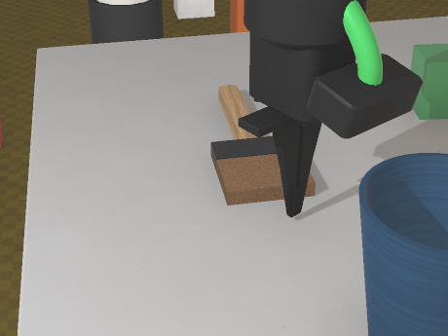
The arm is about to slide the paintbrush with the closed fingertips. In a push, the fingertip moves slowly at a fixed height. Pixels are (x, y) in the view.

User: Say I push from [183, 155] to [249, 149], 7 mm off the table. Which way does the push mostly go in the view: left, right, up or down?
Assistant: right

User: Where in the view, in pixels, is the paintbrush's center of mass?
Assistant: [252, 149]

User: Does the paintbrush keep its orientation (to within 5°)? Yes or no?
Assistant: Yes
